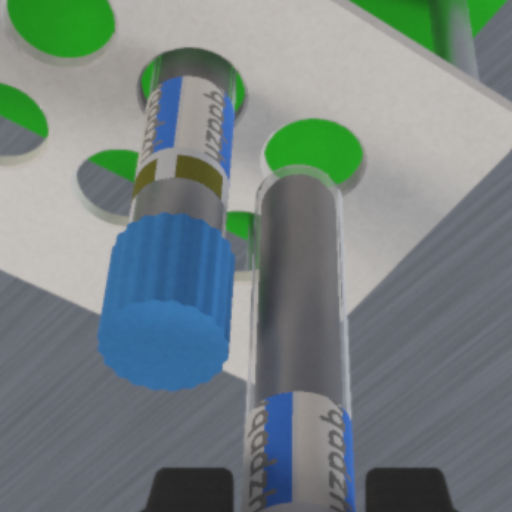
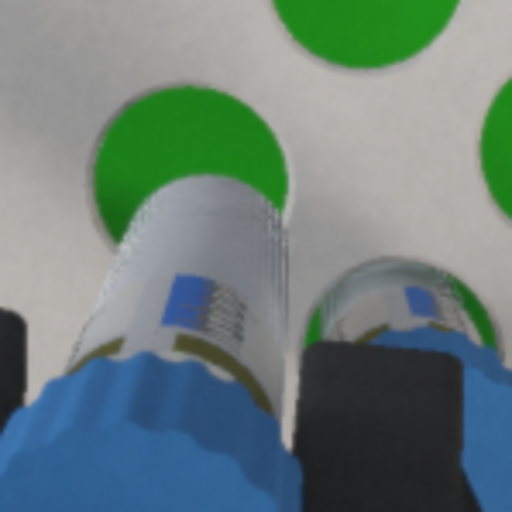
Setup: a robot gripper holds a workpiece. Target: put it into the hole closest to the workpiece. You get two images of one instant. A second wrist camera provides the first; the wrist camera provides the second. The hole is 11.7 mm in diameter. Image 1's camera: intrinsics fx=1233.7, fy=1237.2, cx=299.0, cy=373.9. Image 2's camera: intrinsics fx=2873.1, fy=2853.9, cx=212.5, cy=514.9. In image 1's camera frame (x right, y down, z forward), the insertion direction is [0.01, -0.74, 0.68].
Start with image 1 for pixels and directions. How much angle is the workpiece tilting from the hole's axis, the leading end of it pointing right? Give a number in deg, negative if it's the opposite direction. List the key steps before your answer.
Leading end at (298, 197)
30 mm back along its center line: (298, 394)
If it were straight, that would be at (295, 404)
The difference has a component of 2.9 px right
At about 10.79 px/mm, that's 2.9 / 10.79 = 0.3 mm
Its rear end leans asin(0.3 / 30) = 1° that way, so its leading end points left
Answer: -1
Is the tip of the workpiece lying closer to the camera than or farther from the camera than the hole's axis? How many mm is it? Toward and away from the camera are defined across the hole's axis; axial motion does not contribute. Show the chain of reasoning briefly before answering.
Leading end at (298, 197), hole at (313, 162)
Gap along the axis ≈ 9.9 mm
Pushed straight in, it lands at (299, 141)
Its miss has a component of 20.3 px closer to the camera
Scale that way ≈ 7.0 px/mm
Offset = 20.3 / 7.0 = 2.9 mm
Answer: 2.9 mm closer
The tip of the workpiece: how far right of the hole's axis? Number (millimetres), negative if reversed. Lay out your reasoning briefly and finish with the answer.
Leading end at (298, 197), hole at (313, 162)
Gap along the axis ≈ 9.9 mm
Pushed straight in, it lands at (299, 141)
Its miss has a component of 14.3 px left
Scale that way ≈ 8.63 px/mm
Offset = 14.3 / 8.63 = 1.7 mm
Answer: -1.7
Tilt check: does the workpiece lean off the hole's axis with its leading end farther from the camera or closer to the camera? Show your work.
If it were straight, the workpiece would be seen about 39° from end-on
It's seen about 37° from end-on
Its rear end leans 39 - 37 = 2° closer to the camera, so its leading end points farther from the camera
Answer: farther
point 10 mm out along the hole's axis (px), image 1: (313, 218)
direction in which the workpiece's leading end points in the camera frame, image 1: [0.00, -0.71, 0.71]
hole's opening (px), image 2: (189, 185)
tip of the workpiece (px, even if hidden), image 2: (208, 256)
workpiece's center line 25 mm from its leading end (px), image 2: (187, 340)
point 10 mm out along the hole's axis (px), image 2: (183, 202)
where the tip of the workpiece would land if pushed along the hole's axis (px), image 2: (212, 236)
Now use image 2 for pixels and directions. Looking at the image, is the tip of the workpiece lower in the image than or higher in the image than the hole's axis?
lower
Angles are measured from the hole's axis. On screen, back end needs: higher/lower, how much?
Higher, 2°
